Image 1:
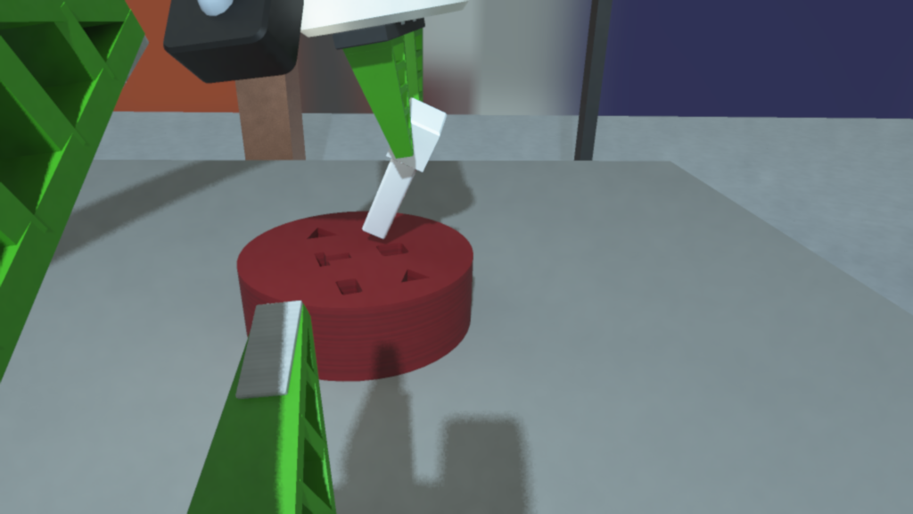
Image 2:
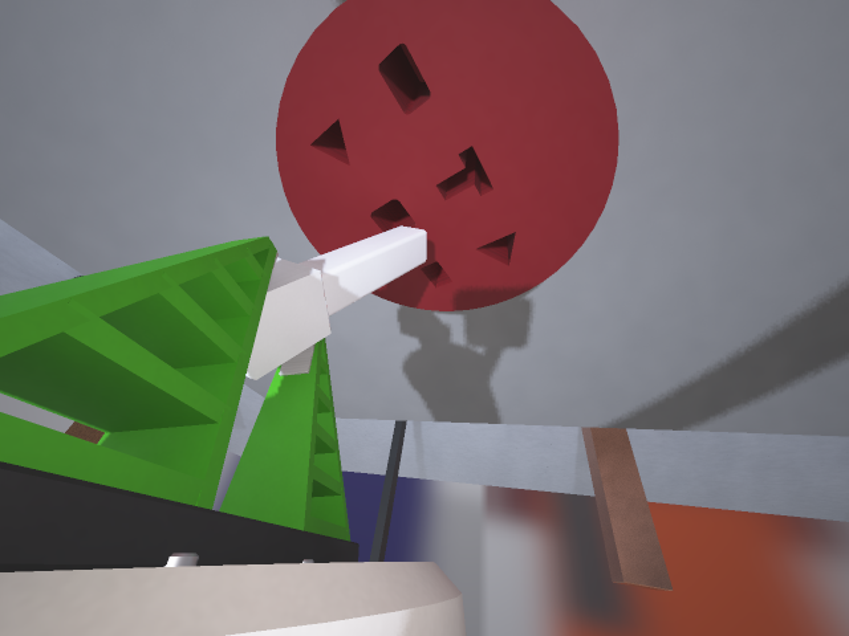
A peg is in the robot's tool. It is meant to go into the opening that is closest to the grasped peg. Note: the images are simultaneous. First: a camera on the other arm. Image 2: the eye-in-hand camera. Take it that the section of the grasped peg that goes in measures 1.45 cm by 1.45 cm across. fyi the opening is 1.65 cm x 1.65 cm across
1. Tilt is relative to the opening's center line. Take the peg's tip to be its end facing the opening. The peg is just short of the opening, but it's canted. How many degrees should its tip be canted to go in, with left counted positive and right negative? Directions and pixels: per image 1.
-18.3°

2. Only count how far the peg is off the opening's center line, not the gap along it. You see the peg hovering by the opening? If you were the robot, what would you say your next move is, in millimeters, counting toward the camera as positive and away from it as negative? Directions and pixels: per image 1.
+7 mm

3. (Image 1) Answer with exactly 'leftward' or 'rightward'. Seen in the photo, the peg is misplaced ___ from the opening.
leftward

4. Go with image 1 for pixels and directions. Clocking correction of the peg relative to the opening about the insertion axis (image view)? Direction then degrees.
CCW 27.8 deg

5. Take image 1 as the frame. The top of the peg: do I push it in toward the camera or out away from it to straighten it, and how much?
Out away from the camera, 25.7 degrees

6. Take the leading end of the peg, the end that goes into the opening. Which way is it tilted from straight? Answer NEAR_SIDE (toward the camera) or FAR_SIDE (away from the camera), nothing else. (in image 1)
FAR_SIDE
